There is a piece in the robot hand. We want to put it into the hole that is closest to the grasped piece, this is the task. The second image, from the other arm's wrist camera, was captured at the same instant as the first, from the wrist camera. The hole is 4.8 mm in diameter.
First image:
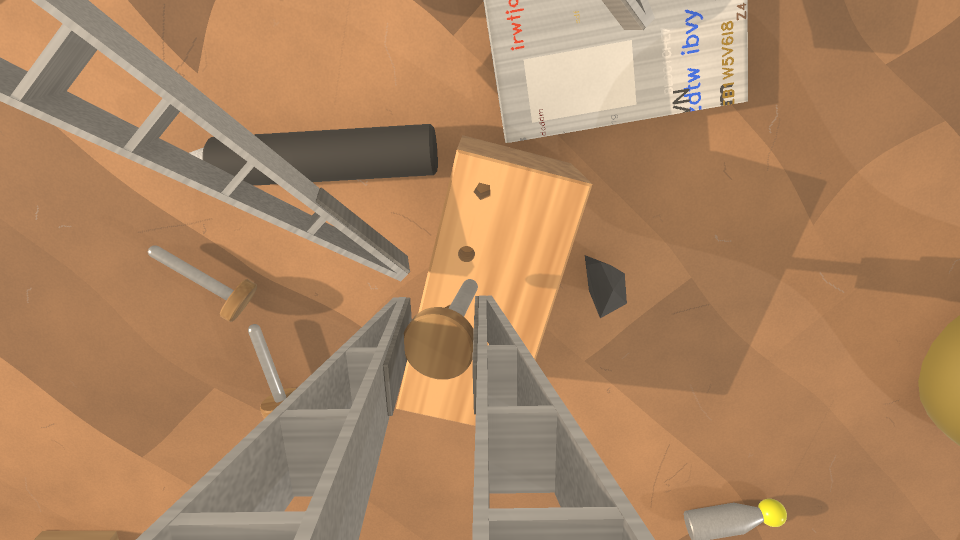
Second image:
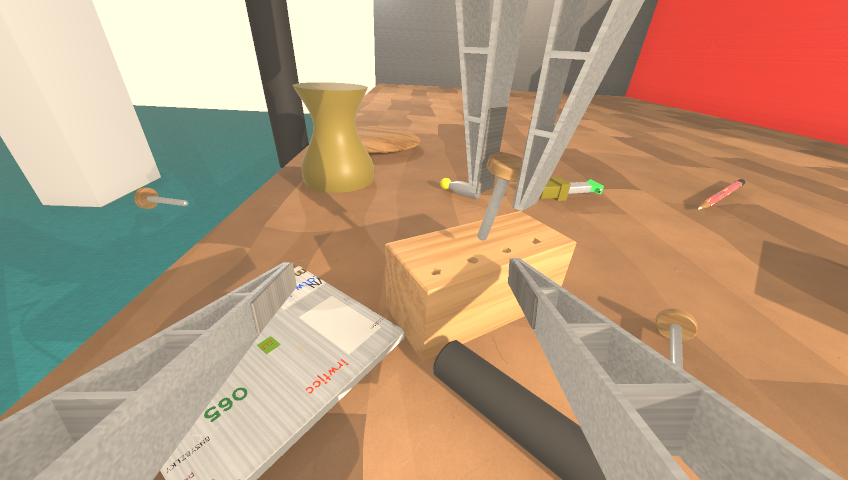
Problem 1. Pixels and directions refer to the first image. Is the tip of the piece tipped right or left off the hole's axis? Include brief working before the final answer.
Tip at (471, 284)
30 mm back along its center line: (444, 334)
If it were straight, that would be at (468, 333)
The difference has a component of 24.1 px left
At about 4.5 px/mm, that's 24.1 / 4.5 = 5.4 mm
Its rear end leans asin(5.4 / 30) = 10° that way, so its tip points right
Final answer: right
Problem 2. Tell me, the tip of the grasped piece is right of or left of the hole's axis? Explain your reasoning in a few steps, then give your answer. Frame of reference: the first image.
Tip at (471, 284), hole at (466, 254)
Gap along the axis ≈ 7.1 mm
Pushed straight in, it lands at (472, 274)
Its miss has a component of 7.2 px right
Scale that way ≈ 3.5 px/mm
Offset = 7.2 / 3.5 = 2.1 mm
Final answer: right
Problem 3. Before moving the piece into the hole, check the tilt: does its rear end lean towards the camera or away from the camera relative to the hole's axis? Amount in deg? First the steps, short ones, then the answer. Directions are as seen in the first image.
Tip at (471, 284)
30 mm back along its center line: (444, 334)
If it were straight, that would be at (468, 333)
The difference has a component of 4.4 px away from the camera
At about 4.05 px/mm, that's 4.4 / 4.05 = 1.1 mm
Its rear end leans asin(1.1 / 30) = 2° that way, so its tip points towards the camera
Final answer: away, 2°
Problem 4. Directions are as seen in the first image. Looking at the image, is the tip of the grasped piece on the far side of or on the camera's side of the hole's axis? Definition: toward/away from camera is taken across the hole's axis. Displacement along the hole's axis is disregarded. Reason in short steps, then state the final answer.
The first image: tip at (471, 284), hole at (466, 254)
The second image: tip at (481, 239), hole at (472, 260)
Let g be the gap along the axis, d the offset away from the first image's camera, and s the offset to the right in the first image
s ≈ 2.1 mm
In the first image it looks 8.0 mm out along the axis: 0.31 g + 0.95 d - 0.02 s = 8.0
In the second image it looks 9.3 mm out along the axis: 0.83 g + 0.43 d + 0.34 s = 9.3
Solving: g = 7.2 mm, d = 6.1 mm
Final answer: far side
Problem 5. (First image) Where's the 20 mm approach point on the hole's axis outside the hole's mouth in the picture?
(463, 279)
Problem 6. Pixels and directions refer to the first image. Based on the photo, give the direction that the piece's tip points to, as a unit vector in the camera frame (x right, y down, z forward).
[0.19, -0.34, 0.92]
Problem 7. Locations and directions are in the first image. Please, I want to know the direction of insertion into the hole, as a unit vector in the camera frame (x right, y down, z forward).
[0.00, -0.33, 0.95]
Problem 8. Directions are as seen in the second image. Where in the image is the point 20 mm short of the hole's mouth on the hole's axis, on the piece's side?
(479, 218)
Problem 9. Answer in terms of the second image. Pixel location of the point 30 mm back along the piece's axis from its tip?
(505, 176)
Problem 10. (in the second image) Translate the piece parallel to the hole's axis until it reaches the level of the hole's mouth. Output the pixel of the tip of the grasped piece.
(478, 253)
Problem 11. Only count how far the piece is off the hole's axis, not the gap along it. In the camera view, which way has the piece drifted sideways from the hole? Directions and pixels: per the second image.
To the right
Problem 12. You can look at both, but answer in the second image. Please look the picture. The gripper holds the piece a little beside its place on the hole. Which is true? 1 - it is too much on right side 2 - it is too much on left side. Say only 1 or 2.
1
